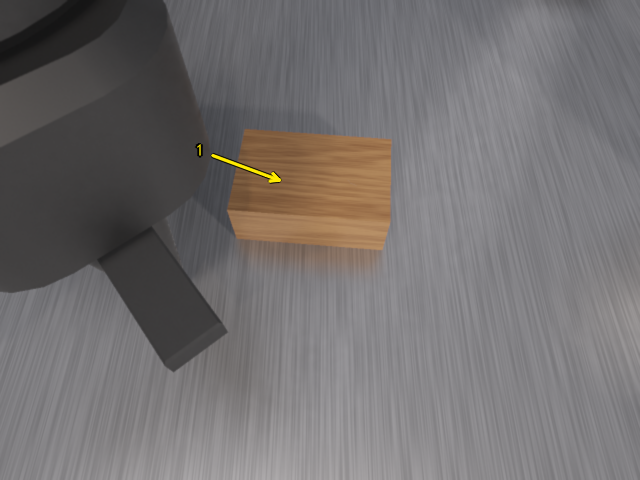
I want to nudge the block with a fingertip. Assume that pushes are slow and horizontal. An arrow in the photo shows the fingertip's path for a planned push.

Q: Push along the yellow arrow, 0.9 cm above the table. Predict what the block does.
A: It slides along with almost no turn.
